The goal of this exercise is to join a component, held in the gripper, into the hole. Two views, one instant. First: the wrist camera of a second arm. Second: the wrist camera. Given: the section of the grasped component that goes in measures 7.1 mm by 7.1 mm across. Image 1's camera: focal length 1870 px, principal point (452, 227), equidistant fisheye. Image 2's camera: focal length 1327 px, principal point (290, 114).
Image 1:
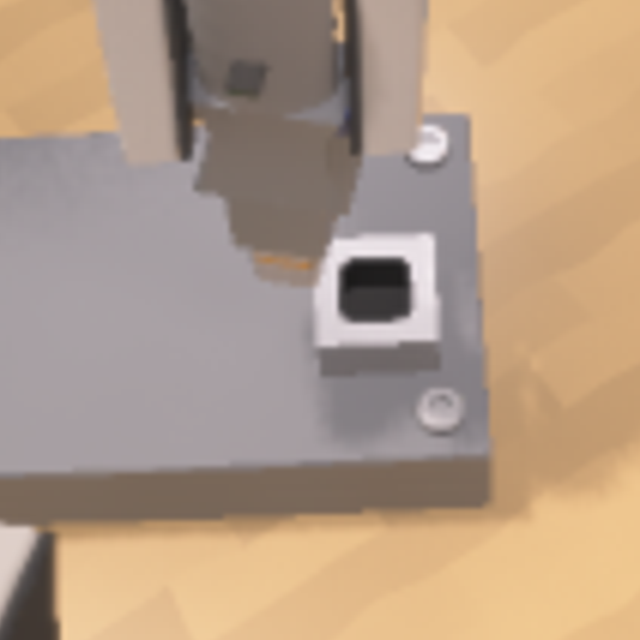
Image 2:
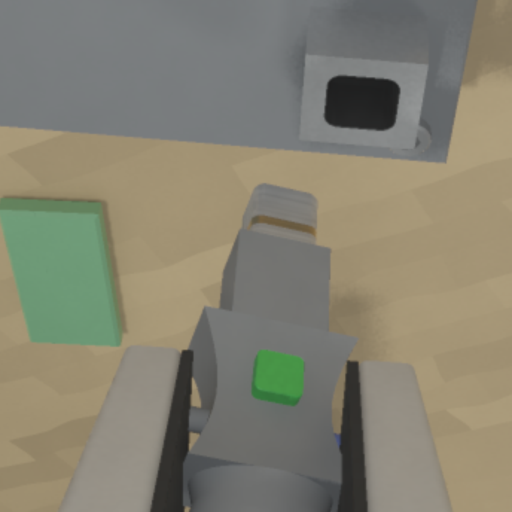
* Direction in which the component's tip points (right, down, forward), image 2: [0.04, -0.69, 0.72]
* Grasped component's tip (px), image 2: (279, 208)
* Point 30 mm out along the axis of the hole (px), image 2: (352, 317)
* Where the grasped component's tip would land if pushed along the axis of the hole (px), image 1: (303, 316)
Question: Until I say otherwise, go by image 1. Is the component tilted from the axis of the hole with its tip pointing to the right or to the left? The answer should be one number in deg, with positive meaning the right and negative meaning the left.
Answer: -1
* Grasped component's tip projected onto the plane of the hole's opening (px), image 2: (288, 116)
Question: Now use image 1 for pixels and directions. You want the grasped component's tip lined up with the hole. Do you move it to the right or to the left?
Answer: Right
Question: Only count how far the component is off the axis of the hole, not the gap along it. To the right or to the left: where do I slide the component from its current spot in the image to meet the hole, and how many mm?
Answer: To the right, 8.4 mm
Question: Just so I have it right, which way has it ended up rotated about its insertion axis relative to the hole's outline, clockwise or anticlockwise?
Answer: Clockwise
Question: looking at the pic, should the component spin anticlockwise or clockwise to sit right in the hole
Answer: anticlockwise
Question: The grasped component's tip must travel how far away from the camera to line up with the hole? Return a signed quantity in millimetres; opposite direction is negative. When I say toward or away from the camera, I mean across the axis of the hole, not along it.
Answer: 2.1
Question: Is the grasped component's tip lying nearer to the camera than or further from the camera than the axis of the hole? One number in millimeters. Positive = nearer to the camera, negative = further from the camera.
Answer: 2.1
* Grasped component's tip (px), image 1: (291, 257)
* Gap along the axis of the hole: 14.2 mm
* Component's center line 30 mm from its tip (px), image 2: (263, 452)
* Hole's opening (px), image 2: (361, 103)
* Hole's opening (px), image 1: (375, 289)
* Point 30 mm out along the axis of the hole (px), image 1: (360, 151)
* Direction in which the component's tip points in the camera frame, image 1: [-0.01, 0.50, 0.87]
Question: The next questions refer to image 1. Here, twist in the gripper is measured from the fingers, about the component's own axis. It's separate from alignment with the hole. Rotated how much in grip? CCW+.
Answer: -13°
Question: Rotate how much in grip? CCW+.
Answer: +13°
